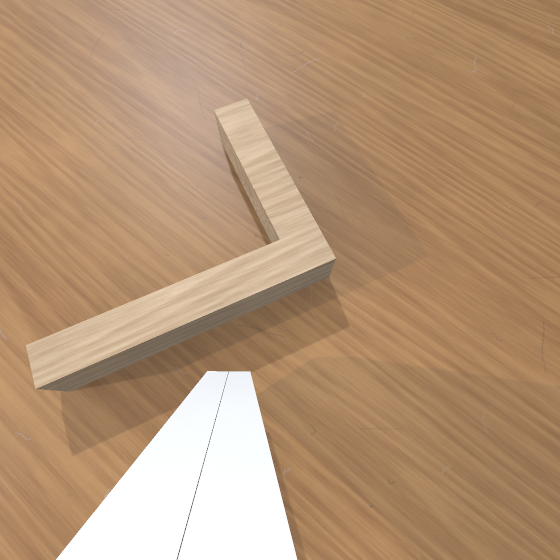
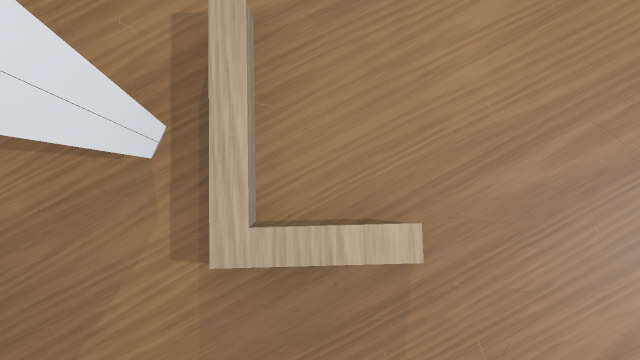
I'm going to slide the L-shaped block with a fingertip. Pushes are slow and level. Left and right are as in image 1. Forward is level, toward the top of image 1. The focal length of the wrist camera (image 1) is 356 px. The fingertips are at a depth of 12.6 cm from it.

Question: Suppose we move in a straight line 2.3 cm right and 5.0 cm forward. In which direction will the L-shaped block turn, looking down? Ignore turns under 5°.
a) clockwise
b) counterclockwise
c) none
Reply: b

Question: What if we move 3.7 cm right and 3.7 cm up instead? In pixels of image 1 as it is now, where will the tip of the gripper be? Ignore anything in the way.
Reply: (356, 378)

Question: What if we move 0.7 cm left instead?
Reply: (210, 386)
